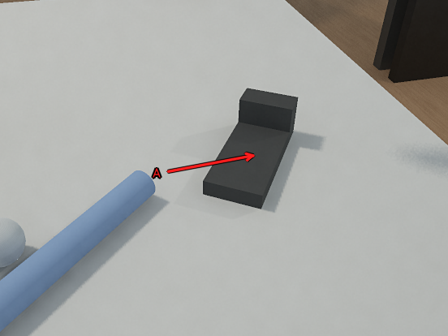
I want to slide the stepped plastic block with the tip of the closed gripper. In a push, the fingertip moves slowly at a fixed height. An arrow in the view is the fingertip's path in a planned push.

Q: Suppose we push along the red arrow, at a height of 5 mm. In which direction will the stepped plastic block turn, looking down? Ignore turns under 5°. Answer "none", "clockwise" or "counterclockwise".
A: counterclockwise
